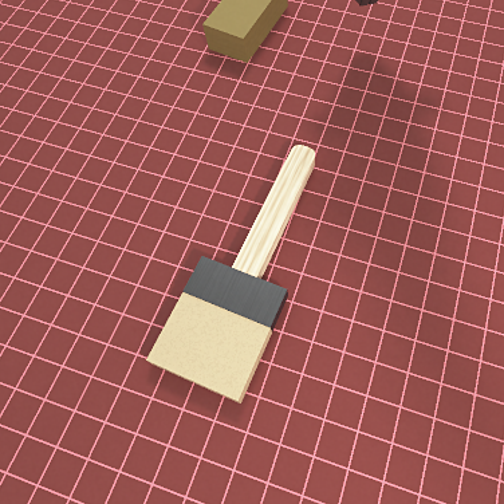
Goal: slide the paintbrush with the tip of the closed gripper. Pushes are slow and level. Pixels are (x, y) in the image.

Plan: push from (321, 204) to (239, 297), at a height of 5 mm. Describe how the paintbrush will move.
It slides along with almost no turn.
